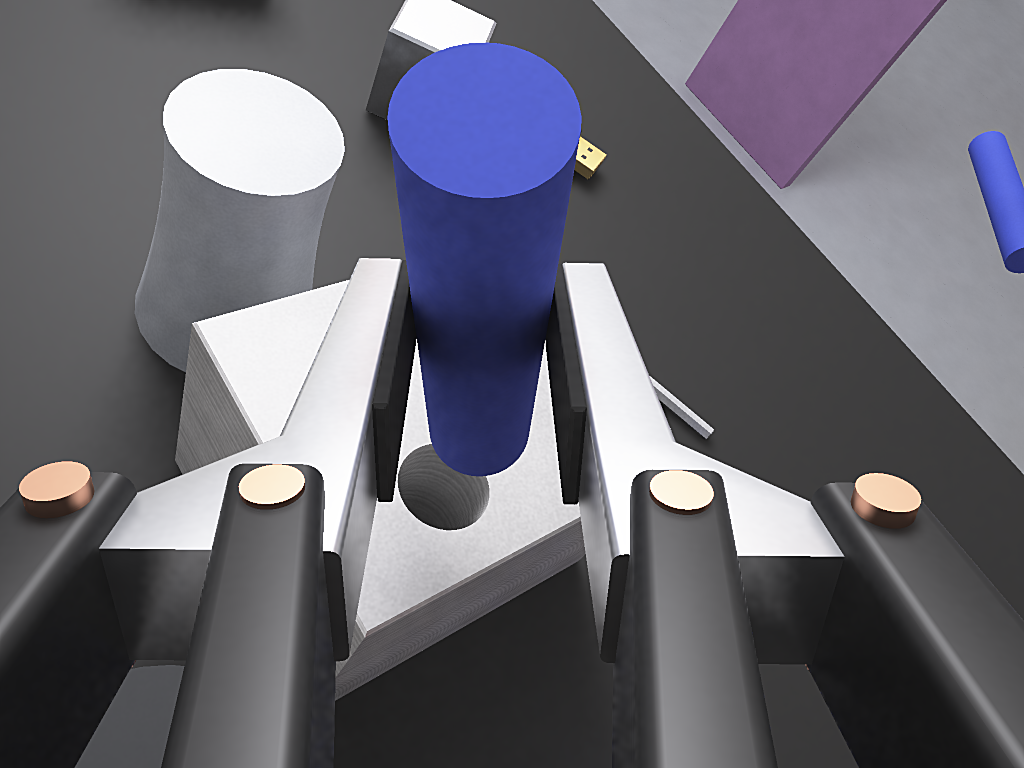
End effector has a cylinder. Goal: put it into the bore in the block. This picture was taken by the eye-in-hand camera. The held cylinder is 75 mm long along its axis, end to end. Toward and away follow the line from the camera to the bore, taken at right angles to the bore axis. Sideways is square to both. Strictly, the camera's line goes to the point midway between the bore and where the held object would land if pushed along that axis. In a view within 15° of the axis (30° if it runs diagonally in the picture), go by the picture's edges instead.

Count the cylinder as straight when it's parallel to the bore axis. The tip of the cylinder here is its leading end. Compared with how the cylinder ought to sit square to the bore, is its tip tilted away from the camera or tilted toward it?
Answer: Away from the camera
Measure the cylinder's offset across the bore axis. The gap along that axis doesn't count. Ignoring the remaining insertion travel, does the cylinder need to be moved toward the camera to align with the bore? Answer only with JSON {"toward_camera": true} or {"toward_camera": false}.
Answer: {"toward_camera": false}
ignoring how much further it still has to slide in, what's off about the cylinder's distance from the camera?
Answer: it's too close
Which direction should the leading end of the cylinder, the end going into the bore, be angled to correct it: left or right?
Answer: left
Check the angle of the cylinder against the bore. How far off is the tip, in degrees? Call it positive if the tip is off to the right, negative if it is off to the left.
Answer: +11°
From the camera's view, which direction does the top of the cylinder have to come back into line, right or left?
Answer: Right
